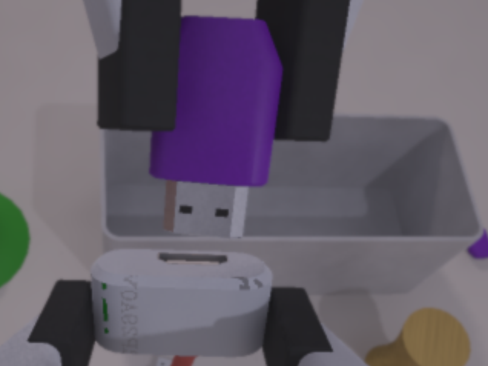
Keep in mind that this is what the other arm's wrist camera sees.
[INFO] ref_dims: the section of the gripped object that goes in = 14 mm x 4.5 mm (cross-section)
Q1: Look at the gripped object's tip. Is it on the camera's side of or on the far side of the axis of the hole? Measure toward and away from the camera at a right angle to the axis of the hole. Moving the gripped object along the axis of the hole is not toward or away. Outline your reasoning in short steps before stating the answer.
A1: Tip at (202, 234), hole at (193, 259)
Gap along the axis ≈ 11.6 mm
Pushed straight in, it lands at (199, 292)
Its miss has a component of 32.7 px towards the camera
Scale that way ≈ 2.15 px/mm
Offset = 32.7 / 2.15 = 15.2 mm
Answer: Camera's side

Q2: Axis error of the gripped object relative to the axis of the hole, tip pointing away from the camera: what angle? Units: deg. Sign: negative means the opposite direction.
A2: -10

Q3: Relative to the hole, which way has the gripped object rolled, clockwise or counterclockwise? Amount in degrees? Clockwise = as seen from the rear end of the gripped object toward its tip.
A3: 7 deg clockwise

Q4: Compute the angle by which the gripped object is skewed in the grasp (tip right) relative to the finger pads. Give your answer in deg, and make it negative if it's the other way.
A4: 0

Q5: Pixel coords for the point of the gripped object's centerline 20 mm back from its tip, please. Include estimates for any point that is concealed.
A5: (213, 110)

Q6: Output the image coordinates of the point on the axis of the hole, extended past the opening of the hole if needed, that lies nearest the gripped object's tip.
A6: (195, 206)

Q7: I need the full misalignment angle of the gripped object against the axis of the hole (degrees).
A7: 10
